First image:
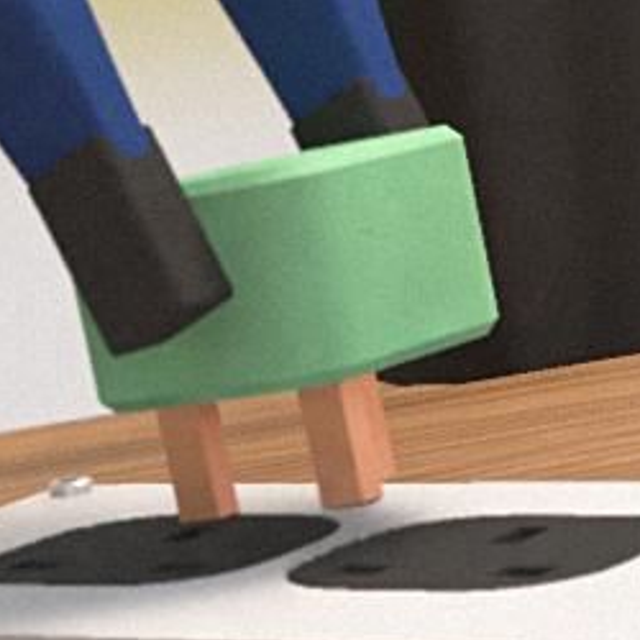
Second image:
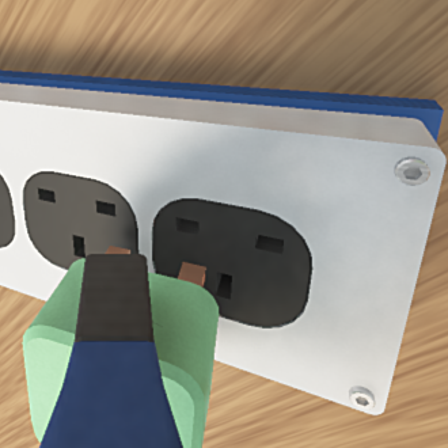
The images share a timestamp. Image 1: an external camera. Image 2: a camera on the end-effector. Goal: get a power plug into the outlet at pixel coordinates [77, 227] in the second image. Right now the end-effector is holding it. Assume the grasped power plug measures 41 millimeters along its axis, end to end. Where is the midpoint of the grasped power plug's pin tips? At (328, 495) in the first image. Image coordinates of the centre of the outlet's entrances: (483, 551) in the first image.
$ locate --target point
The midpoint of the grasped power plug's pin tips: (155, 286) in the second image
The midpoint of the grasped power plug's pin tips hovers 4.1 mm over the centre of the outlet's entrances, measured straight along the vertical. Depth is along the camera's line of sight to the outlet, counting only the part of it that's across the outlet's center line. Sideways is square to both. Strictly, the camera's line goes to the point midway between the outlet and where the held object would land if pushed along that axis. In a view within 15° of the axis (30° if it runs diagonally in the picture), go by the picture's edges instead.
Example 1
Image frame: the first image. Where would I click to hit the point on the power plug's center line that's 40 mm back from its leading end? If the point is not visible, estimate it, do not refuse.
(259, 170)

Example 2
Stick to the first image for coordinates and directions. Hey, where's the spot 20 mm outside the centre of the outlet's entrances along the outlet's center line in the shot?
(462, 379)

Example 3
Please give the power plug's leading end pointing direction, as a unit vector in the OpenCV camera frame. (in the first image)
[0.20, 0.97, 0.17]

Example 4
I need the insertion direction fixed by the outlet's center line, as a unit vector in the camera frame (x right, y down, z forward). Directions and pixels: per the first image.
[0.12, 0.97, 0.23]

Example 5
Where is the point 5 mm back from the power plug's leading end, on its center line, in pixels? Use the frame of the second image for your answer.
(150, 298)

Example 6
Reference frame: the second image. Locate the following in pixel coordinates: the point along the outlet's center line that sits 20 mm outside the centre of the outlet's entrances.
(41, 264)

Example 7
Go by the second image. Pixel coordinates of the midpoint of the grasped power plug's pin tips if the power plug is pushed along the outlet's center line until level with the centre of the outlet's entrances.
(159, 277)

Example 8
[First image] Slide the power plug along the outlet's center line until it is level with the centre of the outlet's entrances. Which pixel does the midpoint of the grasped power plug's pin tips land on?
(332, 528)

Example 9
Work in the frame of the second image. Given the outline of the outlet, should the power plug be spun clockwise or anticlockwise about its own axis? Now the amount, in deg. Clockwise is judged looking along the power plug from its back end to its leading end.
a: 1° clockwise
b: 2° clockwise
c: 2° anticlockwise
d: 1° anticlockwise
c

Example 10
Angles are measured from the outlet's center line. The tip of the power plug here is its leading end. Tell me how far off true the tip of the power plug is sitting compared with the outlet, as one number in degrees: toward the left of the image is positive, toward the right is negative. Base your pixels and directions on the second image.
5°

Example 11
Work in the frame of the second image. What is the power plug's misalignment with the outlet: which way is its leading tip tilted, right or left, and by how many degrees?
Left, 5 degrees

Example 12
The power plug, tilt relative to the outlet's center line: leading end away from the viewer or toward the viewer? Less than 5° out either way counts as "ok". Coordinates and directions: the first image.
ok

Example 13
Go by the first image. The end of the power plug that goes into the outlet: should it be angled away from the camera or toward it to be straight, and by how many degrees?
Away from the camera, 3°
